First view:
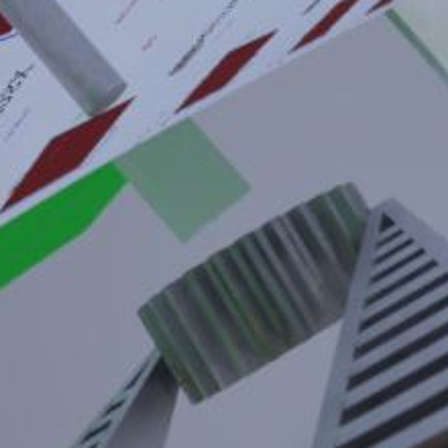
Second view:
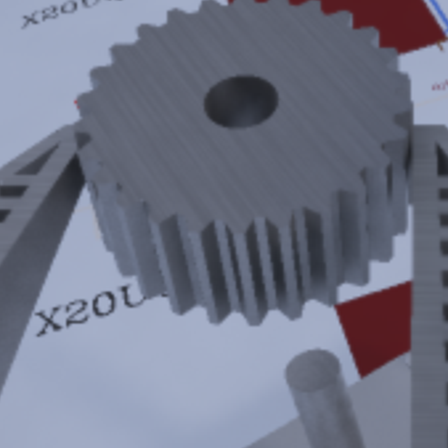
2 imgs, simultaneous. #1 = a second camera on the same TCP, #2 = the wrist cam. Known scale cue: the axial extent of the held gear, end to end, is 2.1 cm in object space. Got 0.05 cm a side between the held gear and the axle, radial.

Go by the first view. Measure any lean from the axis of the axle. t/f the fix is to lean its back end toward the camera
false

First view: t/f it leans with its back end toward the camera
true

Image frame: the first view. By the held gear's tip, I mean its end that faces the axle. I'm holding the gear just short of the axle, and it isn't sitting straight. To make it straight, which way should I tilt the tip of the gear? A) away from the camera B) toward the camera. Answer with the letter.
B

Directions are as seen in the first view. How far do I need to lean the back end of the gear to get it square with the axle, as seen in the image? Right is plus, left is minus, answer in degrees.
11.0°

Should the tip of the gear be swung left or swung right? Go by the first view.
It should be swung left.

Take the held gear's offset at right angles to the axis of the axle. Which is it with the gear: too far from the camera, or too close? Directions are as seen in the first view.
Too far from the camera, 1.5 mm.

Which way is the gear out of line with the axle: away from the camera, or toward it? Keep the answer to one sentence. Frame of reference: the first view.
It is out of line away from the camera.

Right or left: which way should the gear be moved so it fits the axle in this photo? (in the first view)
left

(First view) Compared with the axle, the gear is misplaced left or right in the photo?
Right
